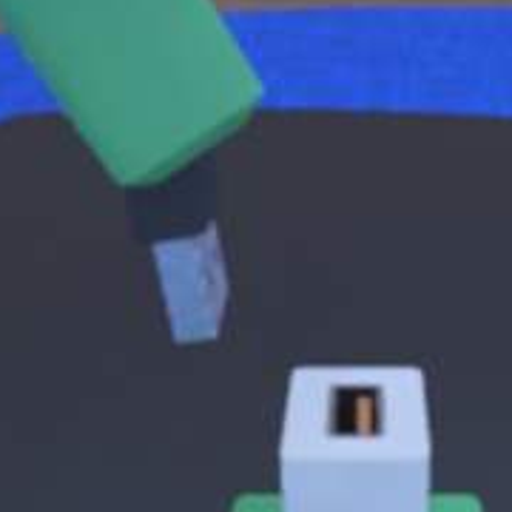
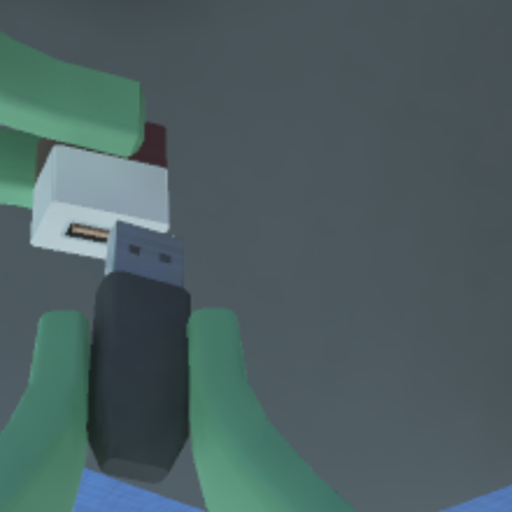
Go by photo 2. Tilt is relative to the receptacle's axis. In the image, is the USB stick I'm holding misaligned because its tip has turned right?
Yes

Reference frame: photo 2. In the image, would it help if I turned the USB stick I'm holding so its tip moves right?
No

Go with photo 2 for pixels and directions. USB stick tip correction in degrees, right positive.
-3

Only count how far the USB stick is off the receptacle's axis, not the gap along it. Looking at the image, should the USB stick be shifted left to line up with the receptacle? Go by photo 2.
Yes

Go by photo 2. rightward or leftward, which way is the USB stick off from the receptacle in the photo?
rightward

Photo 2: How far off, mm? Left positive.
-8.3 mm

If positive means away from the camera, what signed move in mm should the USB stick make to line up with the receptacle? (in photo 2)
+15.0 mm

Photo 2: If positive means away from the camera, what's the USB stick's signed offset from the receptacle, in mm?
-15.0 mm

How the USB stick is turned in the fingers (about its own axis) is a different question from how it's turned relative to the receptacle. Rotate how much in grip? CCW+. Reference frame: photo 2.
+22°

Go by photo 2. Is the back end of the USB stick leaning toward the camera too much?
Yes

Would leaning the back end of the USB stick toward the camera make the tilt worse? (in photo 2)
Yes

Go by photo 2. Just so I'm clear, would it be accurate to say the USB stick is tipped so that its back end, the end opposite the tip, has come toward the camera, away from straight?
Yes
